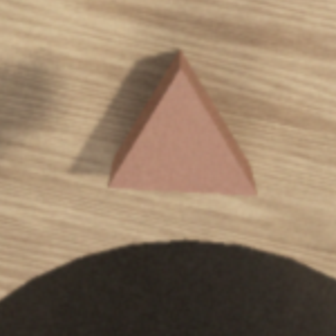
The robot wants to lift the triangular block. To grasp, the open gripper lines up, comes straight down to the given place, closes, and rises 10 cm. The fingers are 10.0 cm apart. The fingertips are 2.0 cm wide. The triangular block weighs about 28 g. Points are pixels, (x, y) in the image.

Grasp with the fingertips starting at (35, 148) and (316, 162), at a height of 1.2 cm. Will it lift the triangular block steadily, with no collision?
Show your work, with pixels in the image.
Way in: clear.
The fingers overlap it by 1.7 cm from their tips.
Width at the pads: 5.0 cm
Once gripped, the pads press on it head-on.
Weight: about 28 g
Center of mass: (181, 137), 0.9 cm horizontally from the middle of where it's gripped
The pads can hold that.
Answer: Yes
